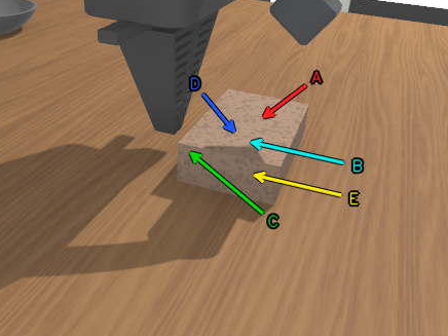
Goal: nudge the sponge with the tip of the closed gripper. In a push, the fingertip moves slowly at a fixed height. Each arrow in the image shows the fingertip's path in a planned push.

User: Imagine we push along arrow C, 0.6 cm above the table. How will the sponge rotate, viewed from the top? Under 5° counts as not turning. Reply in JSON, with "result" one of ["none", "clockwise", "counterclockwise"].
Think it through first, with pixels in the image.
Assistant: The push goes from (262, 212) to (191, 153).
In the image, it goes mostly left.
The center of mass is at (248, 139). Projected to the push's height, it's at (247, 148).
The push's line passes below the center of mass.
Pushing left, below the center of mass, turns it clockwise.
Answer: {"result": "clockwise"}
